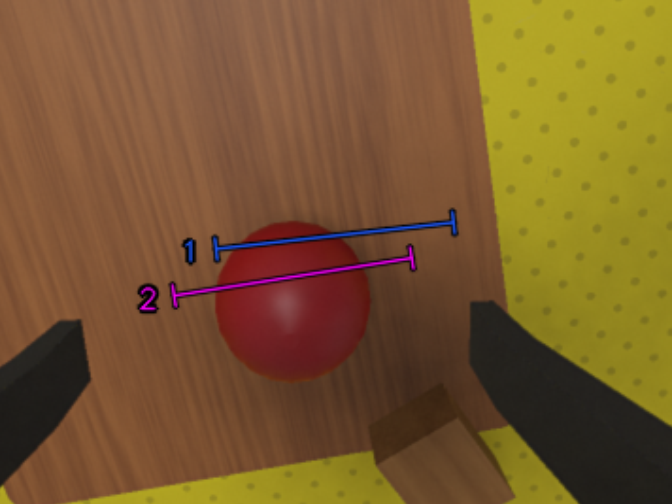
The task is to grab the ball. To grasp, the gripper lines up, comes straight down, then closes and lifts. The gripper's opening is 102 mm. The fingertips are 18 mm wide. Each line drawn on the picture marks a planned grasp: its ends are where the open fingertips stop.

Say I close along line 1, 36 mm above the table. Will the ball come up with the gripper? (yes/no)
no
